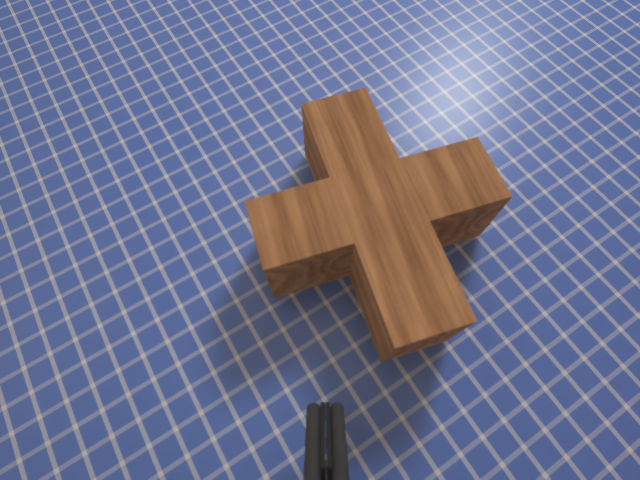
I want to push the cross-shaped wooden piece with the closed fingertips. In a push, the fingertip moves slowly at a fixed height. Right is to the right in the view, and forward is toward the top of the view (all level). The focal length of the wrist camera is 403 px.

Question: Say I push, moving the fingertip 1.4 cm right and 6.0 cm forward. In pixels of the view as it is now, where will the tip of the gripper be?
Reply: (363, 234)

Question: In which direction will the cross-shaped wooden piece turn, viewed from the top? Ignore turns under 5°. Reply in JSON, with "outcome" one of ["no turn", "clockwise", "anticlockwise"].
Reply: {"outcome": "no turn"}

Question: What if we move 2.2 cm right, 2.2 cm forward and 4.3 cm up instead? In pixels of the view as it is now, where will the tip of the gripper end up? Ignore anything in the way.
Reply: (423, 310)
